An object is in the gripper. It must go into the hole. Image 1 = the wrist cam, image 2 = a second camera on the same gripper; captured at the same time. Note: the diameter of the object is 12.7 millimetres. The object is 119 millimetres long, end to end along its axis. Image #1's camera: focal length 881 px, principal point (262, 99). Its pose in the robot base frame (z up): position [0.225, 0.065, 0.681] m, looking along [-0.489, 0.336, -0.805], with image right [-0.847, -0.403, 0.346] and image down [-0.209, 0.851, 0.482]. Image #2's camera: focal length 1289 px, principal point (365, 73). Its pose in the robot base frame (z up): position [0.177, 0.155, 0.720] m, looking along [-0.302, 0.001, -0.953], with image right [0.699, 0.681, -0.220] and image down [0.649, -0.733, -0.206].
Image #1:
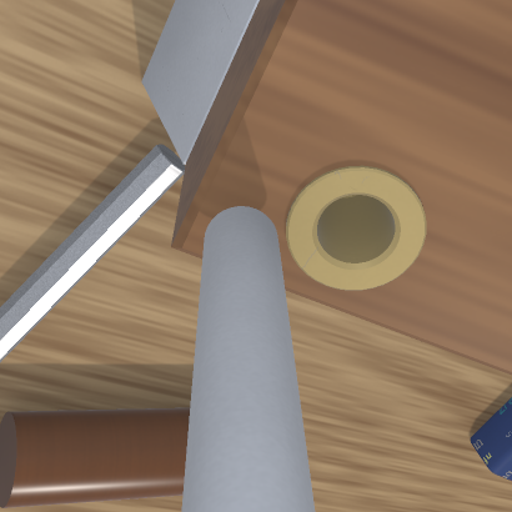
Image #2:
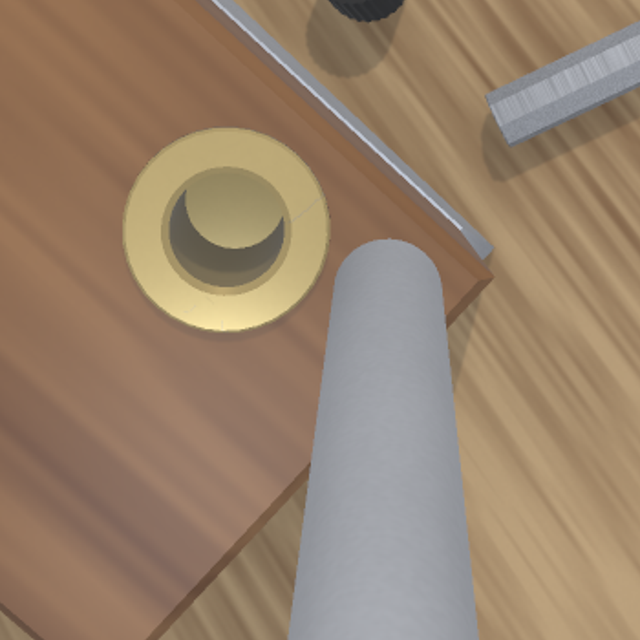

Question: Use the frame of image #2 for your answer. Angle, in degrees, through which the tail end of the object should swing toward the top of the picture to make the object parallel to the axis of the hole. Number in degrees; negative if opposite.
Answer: 8
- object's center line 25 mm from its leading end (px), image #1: (242, 307)
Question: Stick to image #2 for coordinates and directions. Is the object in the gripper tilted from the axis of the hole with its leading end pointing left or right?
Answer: right
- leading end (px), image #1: (241, 241)
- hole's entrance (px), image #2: (226, 231)
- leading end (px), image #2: (387, 290)
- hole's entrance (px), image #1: (356, 232)
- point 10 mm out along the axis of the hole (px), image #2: (221, 247)
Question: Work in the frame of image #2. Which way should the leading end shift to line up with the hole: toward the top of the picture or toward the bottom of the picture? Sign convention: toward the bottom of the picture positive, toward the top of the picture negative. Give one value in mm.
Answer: -7
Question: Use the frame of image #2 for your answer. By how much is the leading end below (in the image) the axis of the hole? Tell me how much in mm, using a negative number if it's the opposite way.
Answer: 7
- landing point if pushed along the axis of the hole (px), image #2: (385, 284)
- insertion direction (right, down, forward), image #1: [0.00, -0.37, 0.93]
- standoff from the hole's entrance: 3 mm
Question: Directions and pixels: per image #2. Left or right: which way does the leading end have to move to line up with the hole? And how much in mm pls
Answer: 19 mm left
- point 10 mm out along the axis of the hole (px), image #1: (362, 263)
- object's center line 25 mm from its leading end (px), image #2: (386, 380)
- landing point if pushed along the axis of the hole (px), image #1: (241, 231)
